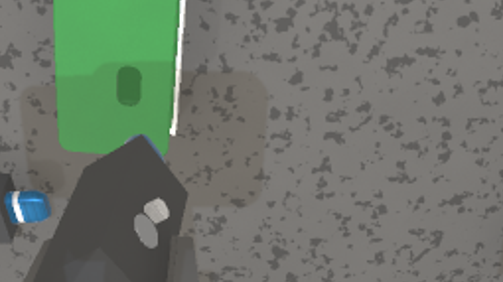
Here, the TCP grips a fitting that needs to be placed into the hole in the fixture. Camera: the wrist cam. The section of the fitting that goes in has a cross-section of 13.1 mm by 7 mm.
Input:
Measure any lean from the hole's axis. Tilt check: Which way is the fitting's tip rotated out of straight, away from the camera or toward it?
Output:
The tip is rotated 2° away from the camera.
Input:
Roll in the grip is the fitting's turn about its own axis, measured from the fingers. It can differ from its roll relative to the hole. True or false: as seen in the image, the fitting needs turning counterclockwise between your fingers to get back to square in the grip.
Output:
False
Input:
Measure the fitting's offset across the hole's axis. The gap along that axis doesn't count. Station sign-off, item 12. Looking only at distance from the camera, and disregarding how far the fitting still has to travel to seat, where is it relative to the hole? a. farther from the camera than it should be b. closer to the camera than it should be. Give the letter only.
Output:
a
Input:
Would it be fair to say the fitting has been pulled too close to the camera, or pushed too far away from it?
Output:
pushed
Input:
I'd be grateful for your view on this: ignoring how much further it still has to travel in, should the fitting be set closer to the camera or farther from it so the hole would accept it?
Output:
closer
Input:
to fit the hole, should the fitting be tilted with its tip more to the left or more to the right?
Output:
left
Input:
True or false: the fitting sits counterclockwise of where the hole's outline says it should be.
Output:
True.
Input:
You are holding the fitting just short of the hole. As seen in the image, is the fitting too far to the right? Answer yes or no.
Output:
Yes
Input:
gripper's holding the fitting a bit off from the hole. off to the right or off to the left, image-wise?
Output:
to the right
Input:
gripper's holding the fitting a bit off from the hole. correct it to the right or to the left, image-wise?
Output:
to the left
